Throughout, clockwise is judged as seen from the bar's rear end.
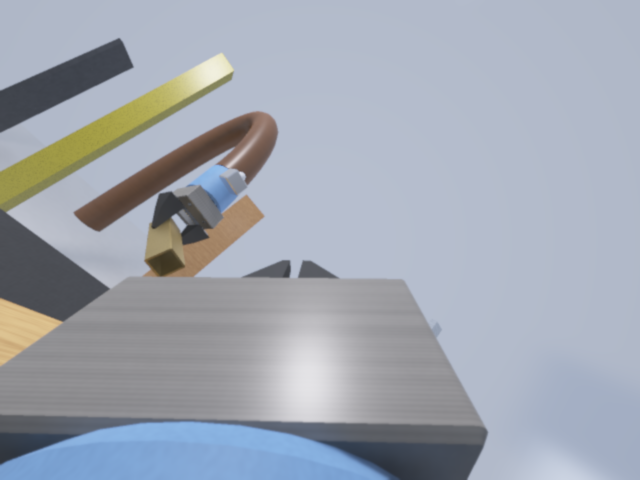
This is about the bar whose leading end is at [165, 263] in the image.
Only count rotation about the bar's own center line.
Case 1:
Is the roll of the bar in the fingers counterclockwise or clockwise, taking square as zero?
Counterclockwise
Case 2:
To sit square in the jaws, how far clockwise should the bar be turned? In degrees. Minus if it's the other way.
8
